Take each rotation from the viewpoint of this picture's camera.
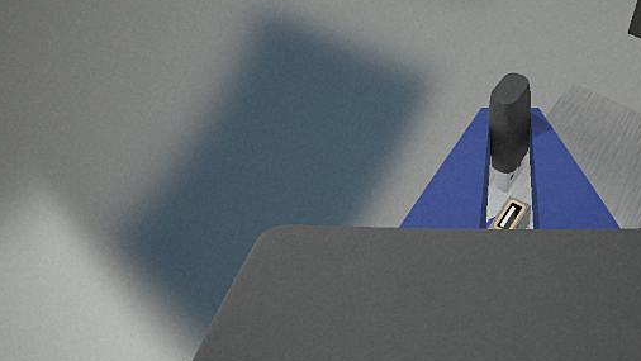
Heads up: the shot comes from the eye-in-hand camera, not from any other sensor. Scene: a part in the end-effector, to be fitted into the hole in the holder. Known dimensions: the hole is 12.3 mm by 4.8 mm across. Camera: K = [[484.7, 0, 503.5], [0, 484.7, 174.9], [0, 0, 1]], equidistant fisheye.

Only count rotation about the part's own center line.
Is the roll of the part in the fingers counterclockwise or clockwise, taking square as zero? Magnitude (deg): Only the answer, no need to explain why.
Clockwise, 29 degrees
